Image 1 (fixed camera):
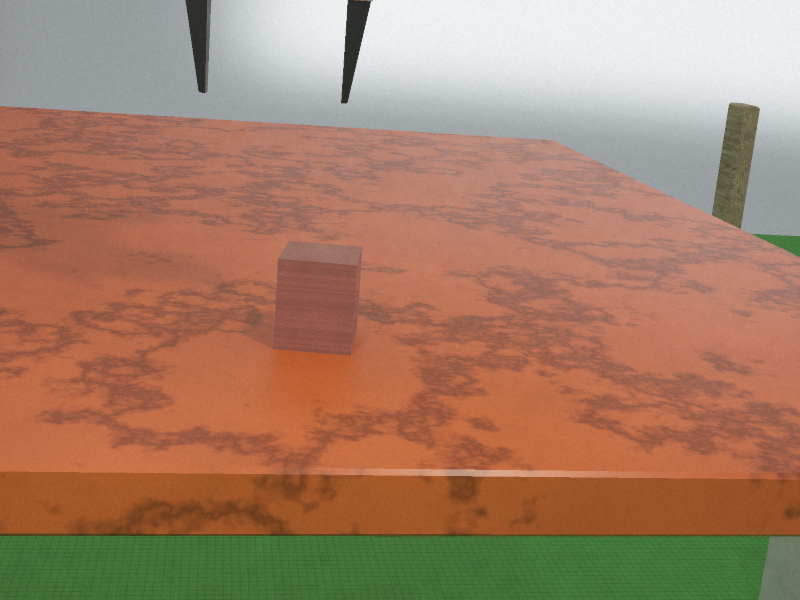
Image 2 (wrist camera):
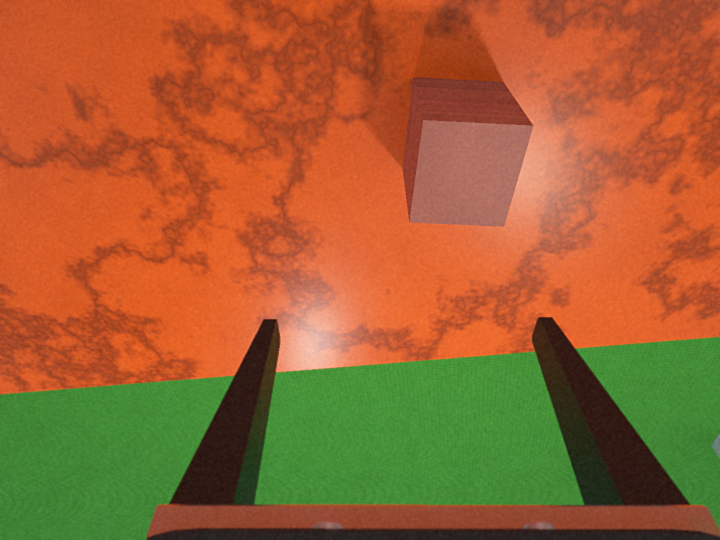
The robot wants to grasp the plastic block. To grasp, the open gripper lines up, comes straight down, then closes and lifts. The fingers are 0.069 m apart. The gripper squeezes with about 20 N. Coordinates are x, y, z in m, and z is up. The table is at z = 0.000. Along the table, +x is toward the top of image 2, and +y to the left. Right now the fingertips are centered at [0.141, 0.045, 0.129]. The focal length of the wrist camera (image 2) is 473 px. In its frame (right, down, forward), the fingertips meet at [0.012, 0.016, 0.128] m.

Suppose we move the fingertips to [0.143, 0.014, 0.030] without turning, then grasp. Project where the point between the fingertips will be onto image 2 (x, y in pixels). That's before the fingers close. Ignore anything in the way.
[463, 156]

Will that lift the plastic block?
Yes.

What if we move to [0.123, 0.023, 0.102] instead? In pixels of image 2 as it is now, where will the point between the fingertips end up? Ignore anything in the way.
[462, 307]

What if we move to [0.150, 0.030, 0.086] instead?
[444, 215]

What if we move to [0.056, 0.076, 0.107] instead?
[316, 430]

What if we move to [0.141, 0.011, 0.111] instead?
[514, 285]

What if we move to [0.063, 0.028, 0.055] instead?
[421, 328]

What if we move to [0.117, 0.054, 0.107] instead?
[370, 329]

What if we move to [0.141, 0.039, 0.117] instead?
[424, 298]

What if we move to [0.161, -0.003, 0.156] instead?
[663, 358]
